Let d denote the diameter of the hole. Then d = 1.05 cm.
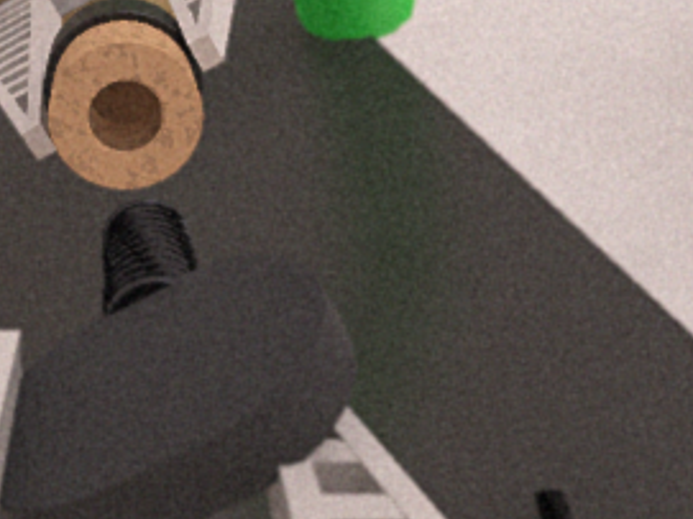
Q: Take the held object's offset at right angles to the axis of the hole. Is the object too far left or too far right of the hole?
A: right
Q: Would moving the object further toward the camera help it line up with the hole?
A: Yes
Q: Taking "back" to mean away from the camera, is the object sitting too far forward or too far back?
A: too far back
